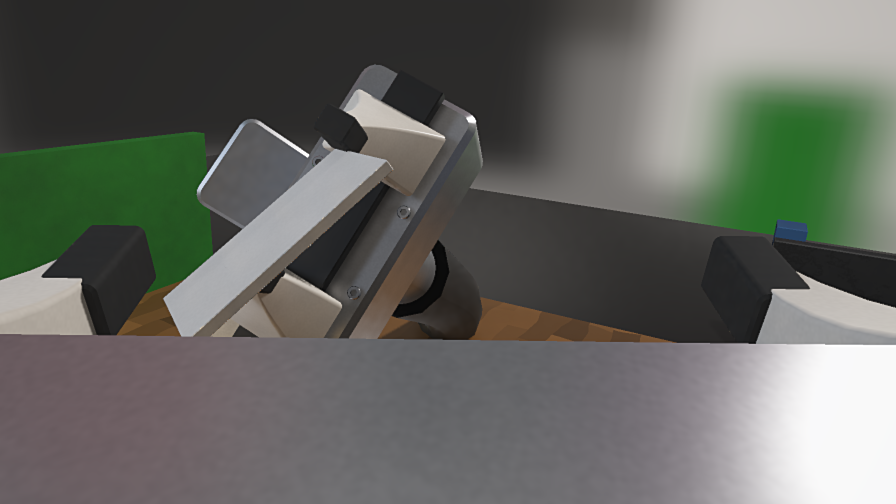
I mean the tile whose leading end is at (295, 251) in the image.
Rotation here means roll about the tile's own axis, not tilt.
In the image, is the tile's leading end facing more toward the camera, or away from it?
toward
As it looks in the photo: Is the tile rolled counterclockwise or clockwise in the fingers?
clockwise
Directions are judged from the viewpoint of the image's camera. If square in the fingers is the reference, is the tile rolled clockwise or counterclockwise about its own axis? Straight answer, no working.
clockwise
